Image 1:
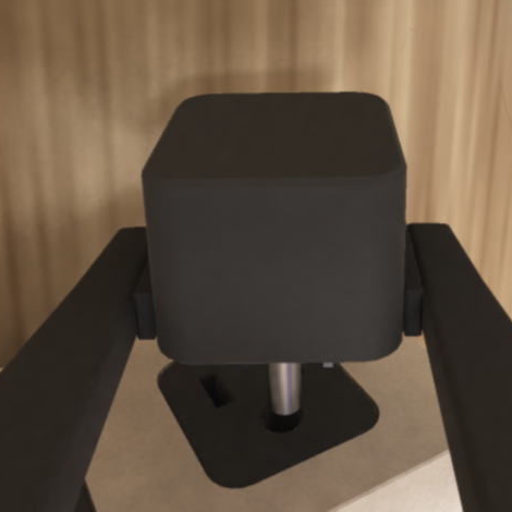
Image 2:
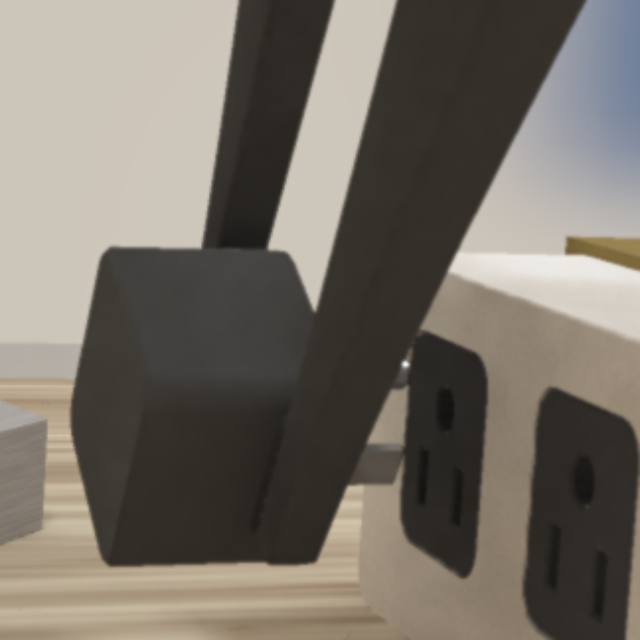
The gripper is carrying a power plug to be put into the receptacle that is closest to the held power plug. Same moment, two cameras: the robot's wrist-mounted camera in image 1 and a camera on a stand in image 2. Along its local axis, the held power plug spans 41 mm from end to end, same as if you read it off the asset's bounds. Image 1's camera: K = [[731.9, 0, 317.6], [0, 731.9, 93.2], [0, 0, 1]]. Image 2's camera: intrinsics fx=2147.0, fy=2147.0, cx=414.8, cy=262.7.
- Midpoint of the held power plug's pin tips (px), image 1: (286, 378)
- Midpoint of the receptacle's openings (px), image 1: (264, 393)
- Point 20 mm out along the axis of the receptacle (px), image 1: (259, 286)
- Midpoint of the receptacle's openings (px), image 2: (441, 451)
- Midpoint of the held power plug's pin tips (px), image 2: (395, 405)
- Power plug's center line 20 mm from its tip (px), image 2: (255, 405)
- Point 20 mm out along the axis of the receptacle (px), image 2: (304, 452)
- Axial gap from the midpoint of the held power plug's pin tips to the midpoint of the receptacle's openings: 7.0 mm
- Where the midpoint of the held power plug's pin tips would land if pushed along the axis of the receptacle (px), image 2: (442, 404)
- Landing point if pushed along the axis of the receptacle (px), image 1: (287, 415)
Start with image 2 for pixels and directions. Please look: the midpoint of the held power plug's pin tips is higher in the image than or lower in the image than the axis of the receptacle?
Higher
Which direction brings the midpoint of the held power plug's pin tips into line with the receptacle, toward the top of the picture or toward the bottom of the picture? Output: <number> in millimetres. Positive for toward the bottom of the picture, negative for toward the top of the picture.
6.4
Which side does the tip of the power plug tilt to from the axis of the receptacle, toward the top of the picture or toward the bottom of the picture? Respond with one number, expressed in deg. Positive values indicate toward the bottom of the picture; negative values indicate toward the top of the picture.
0
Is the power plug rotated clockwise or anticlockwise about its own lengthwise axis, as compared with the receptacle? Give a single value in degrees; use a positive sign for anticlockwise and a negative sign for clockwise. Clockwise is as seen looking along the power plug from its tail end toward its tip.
-30
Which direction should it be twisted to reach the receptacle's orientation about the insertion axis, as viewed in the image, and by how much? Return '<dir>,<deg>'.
counterclockwise,30
